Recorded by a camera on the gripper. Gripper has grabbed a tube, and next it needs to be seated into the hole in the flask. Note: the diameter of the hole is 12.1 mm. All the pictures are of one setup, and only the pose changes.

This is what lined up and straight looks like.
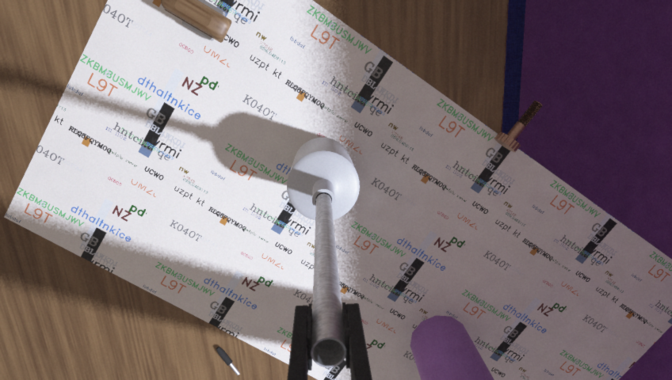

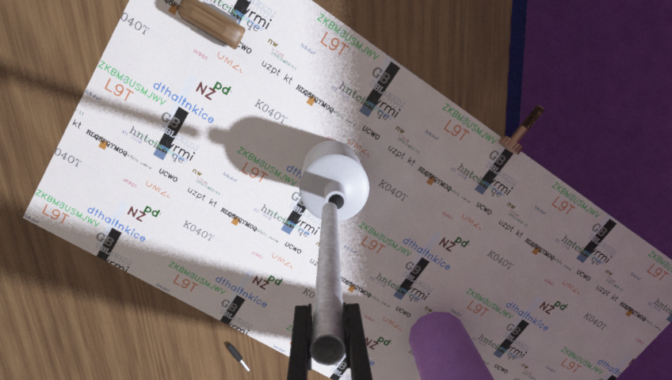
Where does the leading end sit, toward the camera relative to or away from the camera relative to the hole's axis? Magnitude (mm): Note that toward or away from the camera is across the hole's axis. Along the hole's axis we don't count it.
away, 1.3 mm
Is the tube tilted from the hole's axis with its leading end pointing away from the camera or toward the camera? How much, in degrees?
away, 3°
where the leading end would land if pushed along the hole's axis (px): (329, 204)
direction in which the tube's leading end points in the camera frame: [-0.01, -0.22, 0.98]

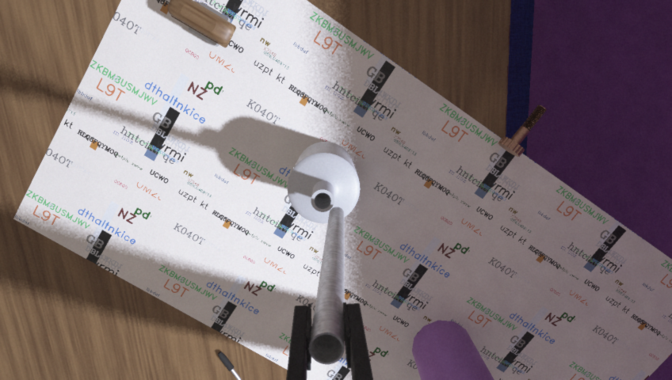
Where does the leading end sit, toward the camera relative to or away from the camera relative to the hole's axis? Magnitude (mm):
away, 9.2 mm
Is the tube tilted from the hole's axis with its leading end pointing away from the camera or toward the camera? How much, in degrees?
away, 2°
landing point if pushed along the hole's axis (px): (336, 213)
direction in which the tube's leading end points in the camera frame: [0.02, -0.19, 0.98]

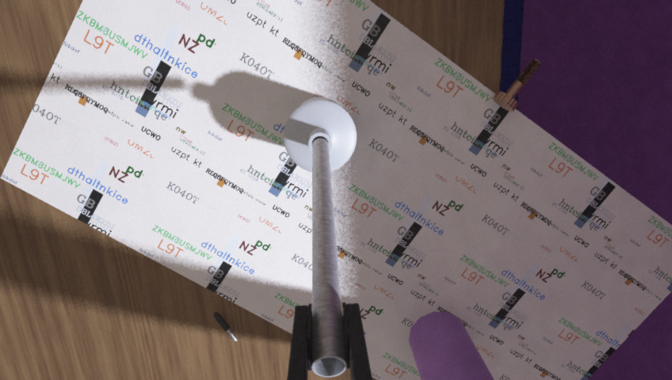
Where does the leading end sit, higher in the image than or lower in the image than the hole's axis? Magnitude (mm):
higher, 1.6 mm
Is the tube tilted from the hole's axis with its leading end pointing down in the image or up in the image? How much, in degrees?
up, 17°
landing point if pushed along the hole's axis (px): (320, 142)
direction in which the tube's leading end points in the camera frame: [-0.05, -0.53, 0.85]

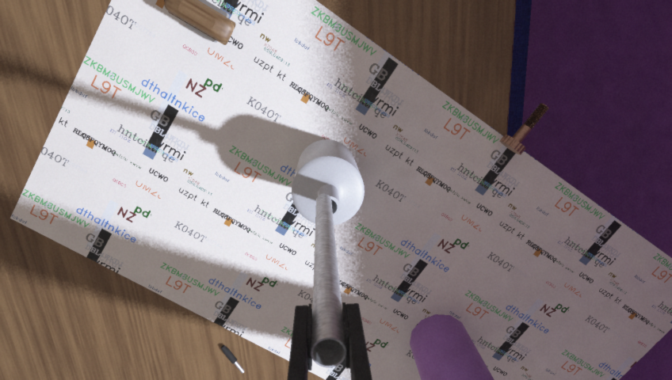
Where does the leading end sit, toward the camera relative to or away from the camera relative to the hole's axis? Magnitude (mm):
toward, 4.9 mm
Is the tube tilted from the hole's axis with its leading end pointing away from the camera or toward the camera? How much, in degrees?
away, 1°
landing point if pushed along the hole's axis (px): (323, 200)
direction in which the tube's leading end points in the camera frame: [-0.04, -0.26, 0.96]

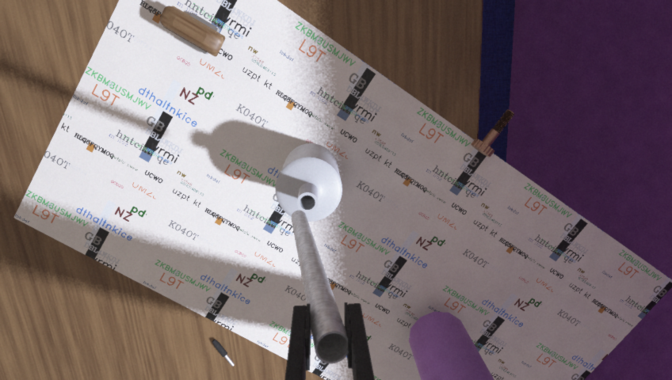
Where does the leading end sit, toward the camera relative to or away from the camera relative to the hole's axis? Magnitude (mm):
away, 2.6 mm
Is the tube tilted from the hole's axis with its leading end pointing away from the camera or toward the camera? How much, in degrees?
away, 6°
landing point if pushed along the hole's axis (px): (300, 204)
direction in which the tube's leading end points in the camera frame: [-0.16, -0.18, 0.97]

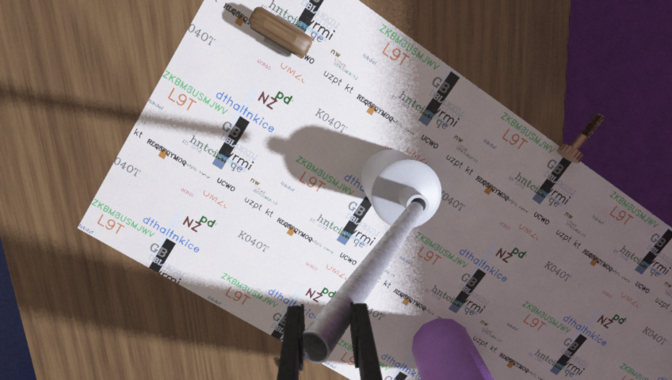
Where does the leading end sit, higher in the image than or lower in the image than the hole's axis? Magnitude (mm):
higher, 2.3 mm
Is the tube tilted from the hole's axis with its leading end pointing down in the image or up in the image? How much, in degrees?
up, 2°
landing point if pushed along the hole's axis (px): (408, 202)
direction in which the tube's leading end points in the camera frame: [0.38, -0.22, 0.90]

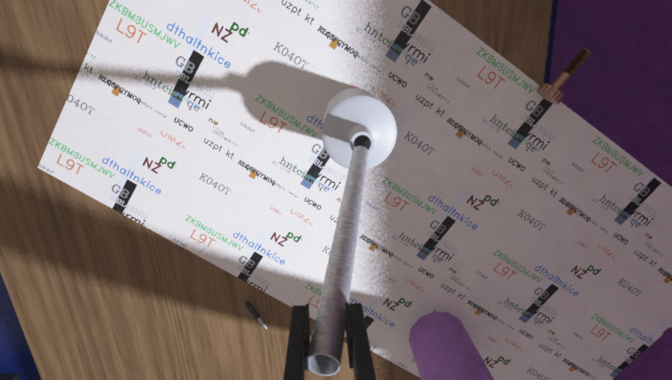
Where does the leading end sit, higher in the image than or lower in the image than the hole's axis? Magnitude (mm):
lower, 4.7 mm
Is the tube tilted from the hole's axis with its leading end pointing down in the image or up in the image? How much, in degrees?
up, 11°
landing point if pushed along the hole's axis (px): (359, 150)
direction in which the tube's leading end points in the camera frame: [0.13, -0.49, 0.86]
